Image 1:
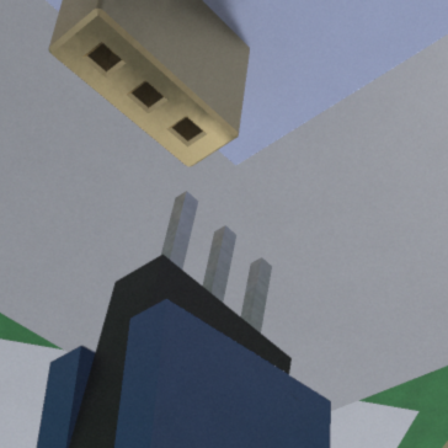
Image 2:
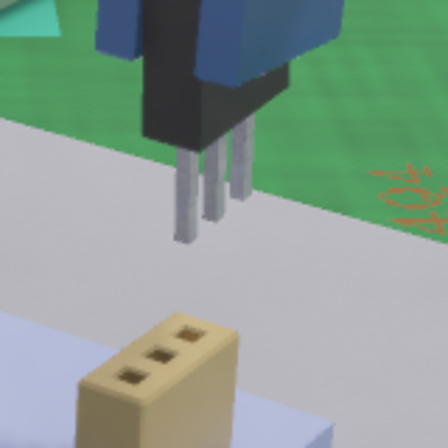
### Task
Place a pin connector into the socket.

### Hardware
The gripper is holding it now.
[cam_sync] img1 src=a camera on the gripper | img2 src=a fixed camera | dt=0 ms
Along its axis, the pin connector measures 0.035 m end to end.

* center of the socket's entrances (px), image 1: (147, 97)
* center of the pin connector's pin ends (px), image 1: (225, 233)
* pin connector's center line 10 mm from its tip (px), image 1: (208, 313)
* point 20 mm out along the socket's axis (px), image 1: (113, 263)
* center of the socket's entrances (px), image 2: (160, 354)
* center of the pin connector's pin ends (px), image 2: (213, 217)
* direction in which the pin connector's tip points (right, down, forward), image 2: [0.01, 0.85, 0.52]
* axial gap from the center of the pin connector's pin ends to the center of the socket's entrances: 9.6 mm
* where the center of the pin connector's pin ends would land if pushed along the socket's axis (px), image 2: (207, 308)
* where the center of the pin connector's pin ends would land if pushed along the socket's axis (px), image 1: (235, 160)
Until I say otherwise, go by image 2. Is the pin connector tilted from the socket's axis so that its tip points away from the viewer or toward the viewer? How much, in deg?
3 deg away
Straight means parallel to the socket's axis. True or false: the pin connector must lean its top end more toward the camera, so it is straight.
False
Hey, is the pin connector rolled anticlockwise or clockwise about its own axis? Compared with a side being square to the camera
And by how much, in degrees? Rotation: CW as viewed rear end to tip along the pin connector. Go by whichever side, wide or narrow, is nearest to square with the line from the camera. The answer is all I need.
29 deg clockwise
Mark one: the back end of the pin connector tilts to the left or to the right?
left
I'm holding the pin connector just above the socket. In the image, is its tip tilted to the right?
Yes
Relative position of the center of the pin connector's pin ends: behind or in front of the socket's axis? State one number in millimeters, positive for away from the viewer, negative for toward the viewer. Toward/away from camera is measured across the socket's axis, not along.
+9.8
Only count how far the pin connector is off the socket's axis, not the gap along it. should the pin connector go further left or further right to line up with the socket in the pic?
further left
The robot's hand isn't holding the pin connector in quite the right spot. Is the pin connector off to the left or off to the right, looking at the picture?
It's off to the right.
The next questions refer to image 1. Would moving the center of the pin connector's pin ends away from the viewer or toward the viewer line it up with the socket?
toward
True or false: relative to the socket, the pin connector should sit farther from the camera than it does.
False
